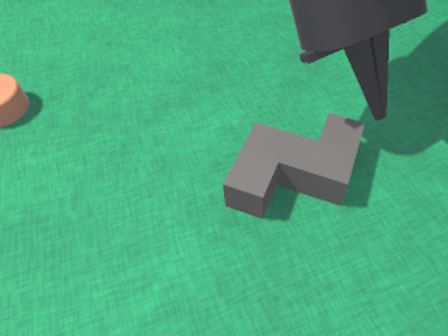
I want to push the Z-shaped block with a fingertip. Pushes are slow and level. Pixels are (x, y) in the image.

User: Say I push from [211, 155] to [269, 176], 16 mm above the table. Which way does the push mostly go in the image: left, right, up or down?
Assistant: right

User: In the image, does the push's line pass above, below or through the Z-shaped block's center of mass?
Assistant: Below it

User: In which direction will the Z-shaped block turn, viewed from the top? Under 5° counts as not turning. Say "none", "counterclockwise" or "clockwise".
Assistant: counterclockwise
